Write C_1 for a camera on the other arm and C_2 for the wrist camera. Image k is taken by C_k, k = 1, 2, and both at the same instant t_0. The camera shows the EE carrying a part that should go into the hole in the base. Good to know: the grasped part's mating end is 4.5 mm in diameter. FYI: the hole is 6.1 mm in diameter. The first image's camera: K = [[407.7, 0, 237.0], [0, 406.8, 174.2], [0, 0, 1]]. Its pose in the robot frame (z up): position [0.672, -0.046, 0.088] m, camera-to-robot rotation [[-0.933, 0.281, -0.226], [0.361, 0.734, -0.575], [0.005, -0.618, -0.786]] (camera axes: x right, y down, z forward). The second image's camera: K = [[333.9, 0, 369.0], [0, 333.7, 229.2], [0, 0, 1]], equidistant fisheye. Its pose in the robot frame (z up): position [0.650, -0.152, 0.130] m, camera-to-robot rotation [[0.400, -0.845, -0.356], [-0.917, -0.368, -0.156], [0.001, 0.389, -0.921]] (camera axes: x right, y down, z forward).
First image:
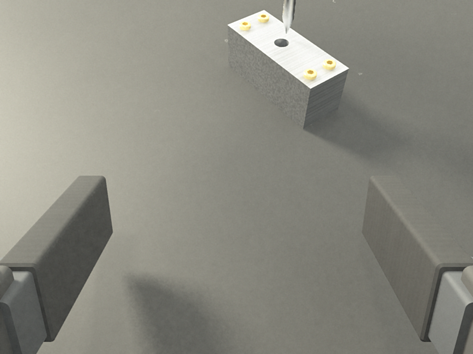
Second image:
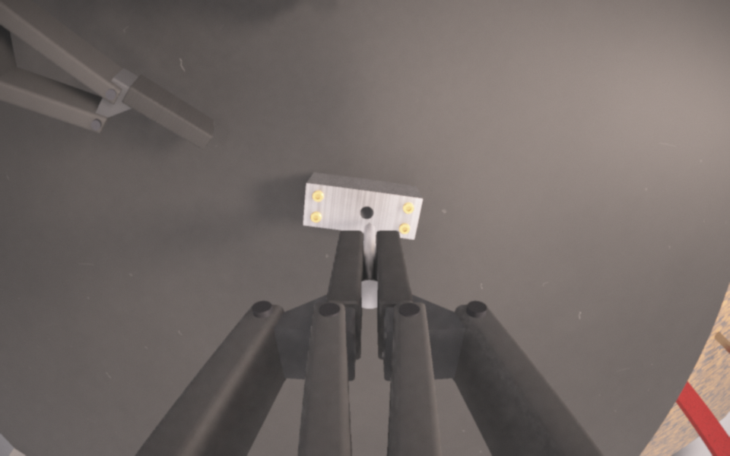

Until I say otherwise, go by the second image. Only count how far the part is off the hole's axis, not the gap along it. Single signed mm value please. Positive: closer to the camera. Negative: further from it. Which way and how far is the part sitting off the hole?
-4
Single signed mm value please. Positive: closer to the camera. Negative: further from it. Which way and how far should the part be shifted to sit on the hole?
4
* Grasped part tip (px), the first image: x=286, y=33
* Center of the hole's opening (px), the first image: x=281, y=42
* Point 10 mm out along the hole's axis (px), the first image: x=283, y=19
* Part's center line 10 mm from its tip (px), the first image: x=289, y=10
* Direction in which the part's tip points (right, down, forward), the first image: [0.00, 0.62, 0.79]
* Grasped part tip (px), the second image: x=369, y=222
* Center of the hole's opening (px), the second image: x=366, y=212
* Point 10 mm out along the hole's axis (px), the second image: x=366, y=221
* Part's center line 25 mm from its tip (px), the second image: x=369, y=248
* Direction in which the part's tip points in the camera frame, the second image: [0.00, -0.39, 0.92]
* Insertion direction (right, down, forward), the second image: [0.00, -0.39, 0.92]
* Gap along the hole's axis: 2 mm
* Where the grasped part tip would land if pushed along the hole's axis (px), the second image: x=369, y=221
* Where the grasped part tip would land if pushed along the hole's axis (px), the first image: x=285, y=37
